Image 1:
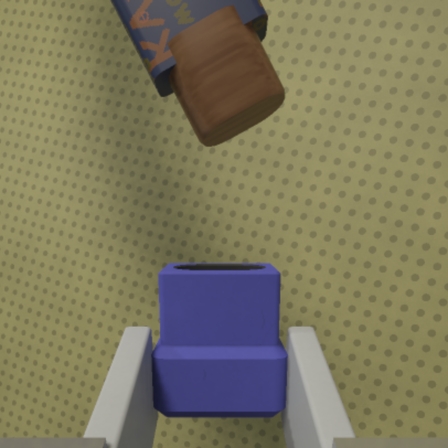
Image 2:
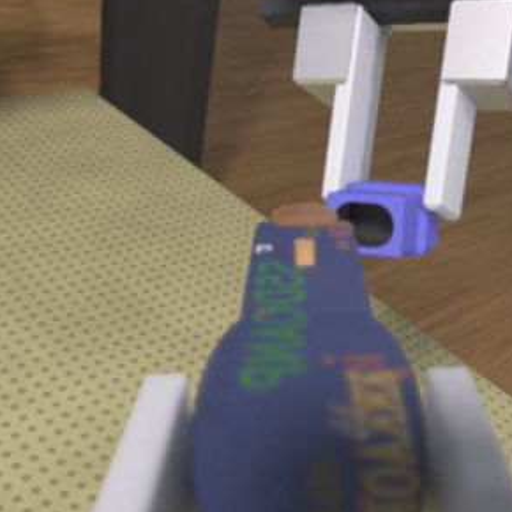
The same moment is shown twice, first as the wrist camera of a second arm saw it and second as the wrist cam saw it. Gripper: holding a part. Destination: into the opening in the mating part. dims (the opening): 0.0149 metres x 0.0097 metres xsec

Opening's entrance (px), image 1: (219, 266)
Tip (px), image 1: (243, 121)
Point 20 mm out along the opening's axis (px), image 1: (219, 137)
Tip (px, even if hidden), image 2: (304, 225)
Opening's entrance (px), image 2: (362, 224)
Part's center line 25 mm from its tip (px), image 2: (305, 266)
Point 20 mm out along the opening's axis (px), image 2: (324, 234)
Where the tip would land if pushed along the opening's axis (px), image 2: (348, 215)
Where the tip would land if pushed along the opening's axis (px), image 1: (242, 268)

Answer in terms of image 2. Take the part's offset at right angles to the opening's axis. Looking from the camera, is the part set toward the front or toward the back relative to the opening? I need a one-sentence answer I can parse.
It is set toward the back.

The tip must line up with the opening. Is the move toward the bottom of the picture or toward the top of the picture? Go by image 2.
Down

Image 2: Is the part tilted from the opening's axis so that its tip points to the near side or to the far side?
Far side

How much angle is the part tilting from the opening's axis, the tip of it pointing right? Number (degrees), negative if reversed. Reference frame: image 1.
28

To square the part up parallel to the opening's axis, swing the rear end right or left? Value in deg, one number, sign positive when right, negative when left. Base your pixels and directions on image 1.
28
